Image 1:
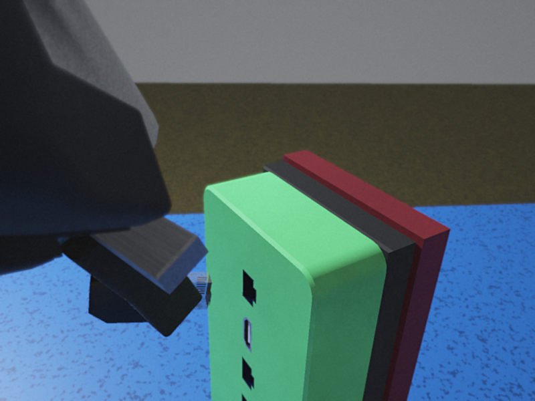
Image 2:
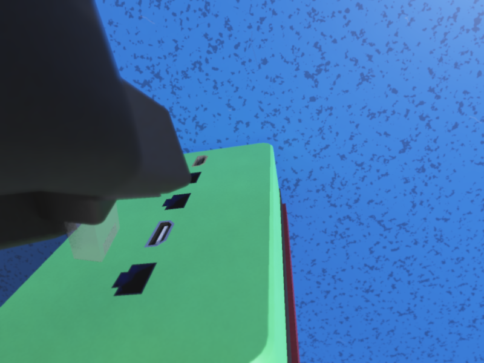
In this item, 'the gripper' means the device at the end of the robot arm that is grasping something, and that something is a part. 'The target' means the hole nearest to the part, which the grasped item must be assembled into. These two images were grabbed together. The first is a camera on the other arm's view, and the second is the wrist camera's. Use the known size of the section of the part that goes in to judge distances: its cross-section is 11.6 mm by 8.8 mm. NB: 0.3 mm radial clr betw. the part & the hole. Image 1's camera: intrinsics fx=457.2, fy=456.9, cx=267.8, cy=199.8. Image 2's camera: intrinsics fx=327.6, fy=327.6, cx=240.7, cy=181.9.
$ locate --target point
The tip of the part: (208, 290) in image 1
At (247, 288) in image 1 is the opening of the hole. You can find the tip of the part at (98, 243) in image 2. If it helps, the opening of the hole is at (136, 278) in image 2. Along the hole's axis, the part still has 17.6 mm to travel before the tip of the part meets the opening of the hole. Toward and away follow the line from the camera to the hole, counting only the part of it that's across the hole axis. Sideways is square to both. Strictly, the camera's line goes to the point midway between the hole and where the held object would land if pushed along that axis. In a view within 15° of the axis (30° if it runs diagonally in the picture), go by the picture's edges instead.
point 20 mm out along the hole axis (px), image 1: (201, 305)
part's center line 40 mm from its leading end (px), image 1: (90, 291)
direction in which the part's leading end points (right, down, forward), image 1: [0.94, 0.06, 0.32]
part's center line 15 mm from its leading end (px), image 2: (88, 196)
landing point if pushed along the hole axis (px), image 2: (121, 296)
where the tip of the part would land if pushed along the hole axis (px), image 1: (250, 275)

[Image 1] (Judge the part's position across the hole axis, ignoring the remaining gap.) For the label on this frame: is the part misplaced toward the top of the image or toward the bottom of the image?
Top

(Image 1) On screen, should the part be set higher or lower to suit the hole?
lower

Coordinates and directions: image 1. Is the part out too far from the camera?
No

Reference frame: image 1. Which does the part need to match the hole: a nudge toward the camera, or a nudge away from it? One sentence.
It needs a nudge away from the camera.

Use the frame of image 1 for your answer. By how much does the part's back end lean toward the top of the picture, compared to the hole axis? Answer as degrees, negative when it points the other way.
19

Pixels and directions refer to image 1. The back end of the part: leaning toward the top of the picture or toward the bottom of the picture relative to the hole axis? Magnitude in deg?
up, 19 degrees

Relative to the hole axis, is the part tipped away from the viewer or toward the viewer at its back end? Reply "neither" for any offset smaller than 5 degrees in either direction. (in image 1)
away

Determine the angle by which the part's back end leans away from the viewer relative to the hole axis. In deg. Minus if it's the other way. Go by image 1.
6
